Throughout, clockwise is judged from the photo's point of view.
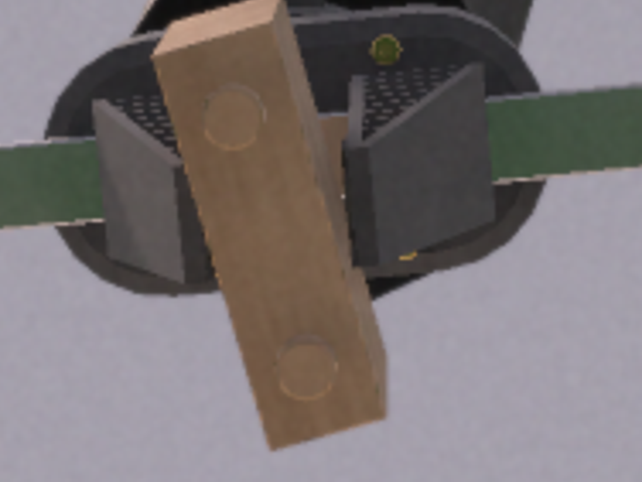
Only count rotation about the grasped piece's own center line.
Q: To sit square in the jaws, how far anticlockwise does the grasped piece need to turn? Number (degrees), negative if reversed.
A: -11
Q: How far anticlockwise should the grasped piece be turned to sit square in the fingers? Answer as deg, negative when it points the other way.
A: -11
